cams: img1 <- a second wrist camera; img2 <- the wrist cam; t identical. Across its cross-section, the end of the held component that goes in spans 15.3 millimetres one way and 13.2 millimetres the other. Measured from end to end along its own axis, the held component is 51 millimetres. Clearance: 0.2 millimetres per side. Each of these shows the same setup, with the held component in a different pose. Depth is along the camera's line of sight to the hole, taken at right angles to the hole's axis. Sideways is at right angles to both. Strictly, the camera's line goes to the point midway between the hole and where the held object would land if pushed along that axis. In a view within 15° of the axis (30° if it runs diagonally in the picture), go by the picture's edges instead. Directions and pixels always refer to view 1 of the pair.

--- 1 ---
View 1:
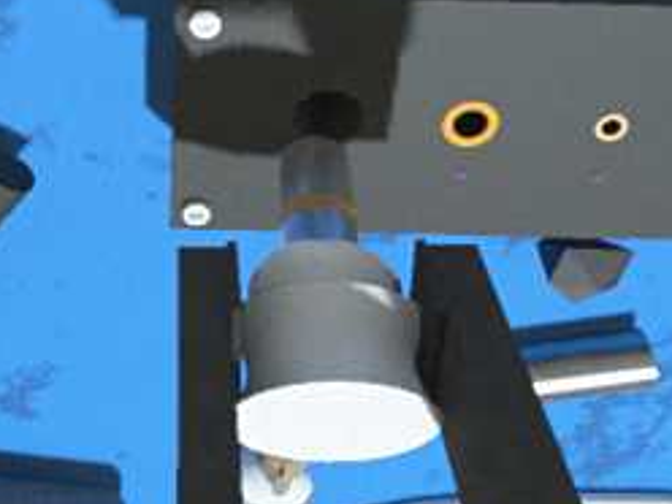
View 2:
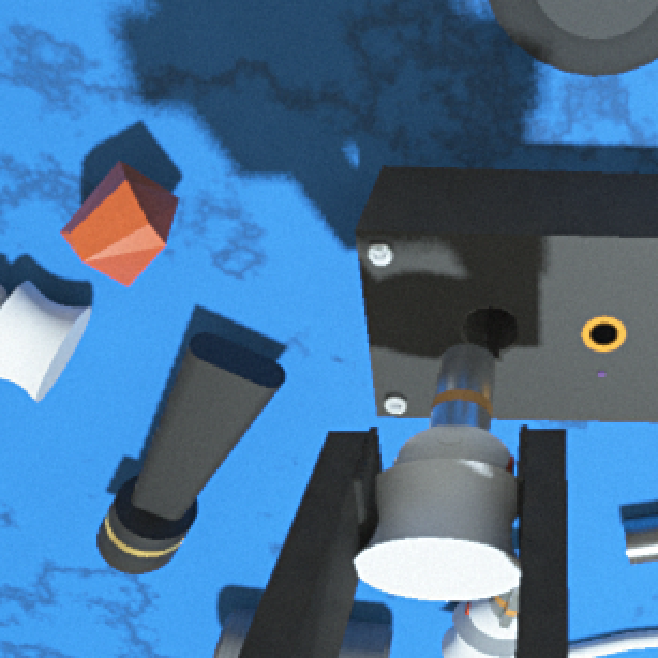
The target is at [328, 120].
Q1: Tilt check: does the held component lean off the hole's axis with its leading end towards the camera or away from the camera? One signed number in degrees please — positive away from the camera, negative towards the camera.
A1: -11
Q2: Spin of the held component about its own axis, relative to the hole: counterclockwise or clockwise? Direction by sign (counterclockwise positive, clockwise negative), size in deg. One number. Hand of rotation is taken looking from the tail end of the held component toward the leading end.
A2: 2
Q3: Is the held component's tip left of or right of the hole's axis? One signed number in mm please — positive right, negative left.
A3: -4.0
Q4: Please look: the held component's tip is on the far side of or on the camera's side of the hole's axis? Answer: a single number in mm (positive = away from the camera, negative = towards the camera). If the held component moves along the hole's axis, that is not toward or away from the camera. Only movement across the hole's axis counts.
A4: -0.9
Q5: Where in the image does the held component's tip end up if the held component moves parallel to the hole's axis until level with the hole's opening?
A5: [307, 120]

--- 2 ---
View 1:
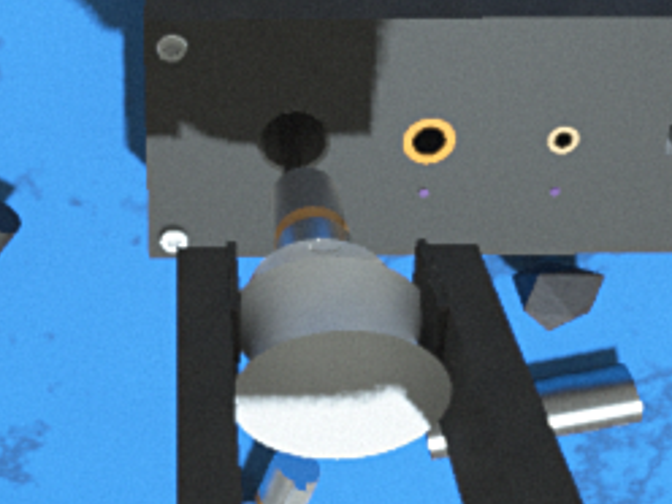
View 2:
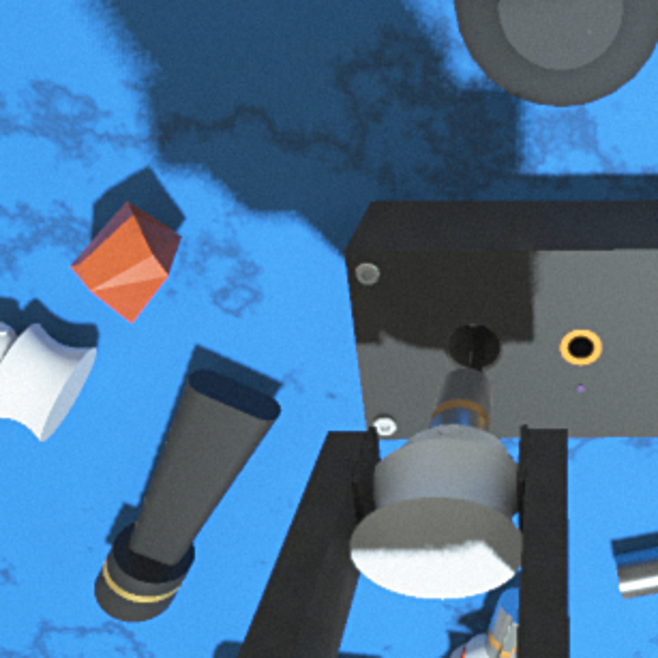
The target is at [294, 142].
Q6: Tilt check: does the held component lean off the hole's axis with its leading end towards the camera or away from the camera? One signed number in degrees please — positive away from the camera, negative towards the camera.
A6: 0
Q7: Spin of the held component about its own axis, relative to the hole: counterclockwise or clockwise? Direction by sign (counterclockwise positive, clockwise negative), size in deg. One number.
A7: 0
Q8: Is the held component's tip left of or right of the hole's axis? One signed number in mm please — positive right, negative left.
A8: 0.0
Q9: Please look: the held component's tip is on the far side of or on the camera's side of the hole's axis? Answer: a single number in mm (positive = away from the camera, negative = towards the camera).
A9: 0.0
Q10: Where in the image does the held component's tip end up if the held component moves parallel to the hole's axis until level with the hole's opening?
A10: [294, 142]

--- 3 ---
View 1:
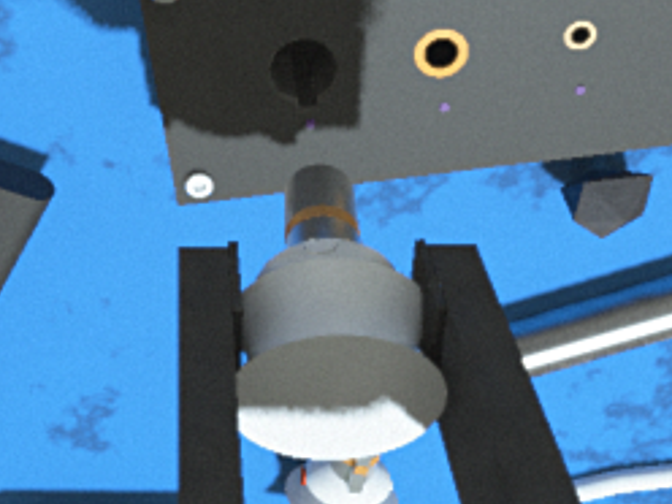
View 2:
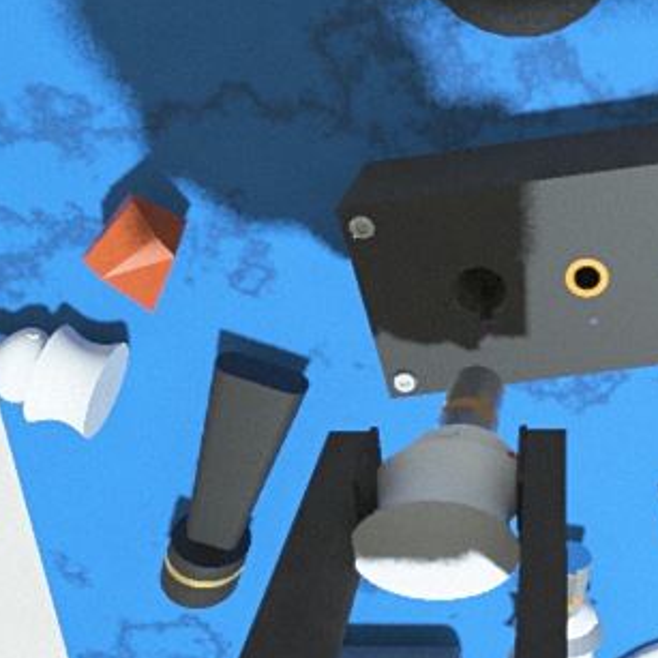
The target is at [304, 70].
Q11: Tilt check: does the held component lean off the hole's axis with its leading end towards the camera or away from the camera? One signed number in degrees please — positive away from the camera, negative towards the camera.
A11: -1
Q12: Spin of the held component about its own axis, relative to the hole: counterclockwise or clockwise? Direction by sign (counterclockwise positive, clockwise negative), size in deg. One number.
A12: 1
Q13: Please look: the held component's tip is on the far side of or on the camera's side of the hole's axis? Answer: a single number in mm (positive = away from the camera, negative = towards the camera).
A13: 13.3
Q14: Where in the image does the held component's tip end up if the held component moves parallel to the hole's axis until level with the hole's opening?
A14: [307, 127]

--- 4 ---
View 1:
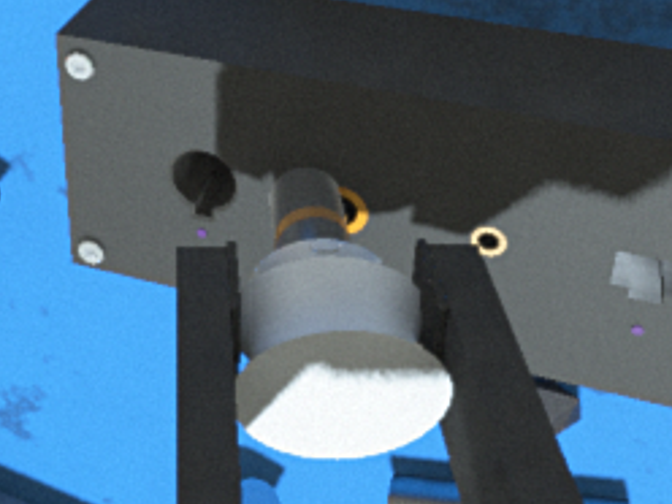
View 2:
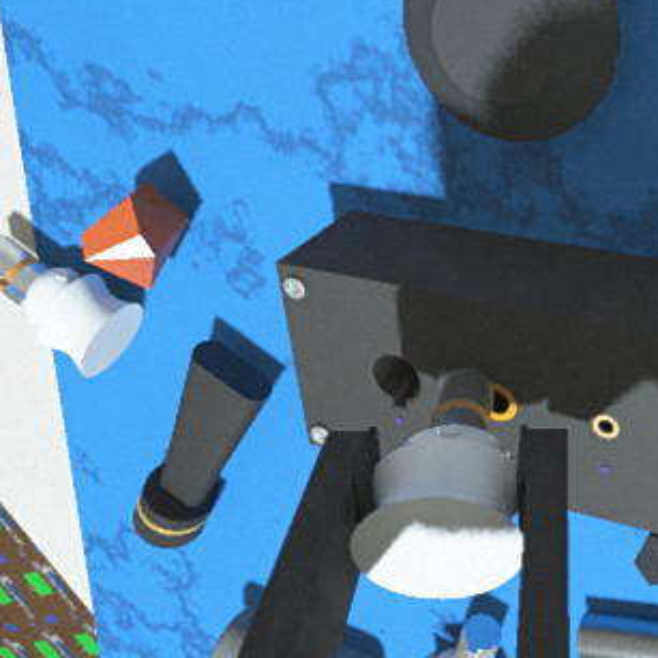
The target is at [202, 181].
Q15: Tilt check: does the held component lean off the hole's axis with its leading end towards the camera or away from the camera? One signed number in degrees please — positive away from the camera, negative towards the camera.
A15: 10
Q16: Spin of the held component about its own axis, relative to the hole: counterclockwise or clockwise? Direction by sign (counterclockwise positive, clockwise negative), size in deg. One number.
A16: 0
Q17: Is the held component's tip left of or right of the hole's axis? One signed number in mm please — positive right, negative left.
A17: 18.4
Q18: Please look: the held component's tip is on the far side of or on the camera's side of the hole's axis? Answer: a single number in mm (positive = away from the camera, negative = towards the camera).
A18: -10.9
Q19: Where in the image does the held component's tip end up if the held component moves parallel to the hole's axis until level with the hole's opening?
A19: [307, 188]
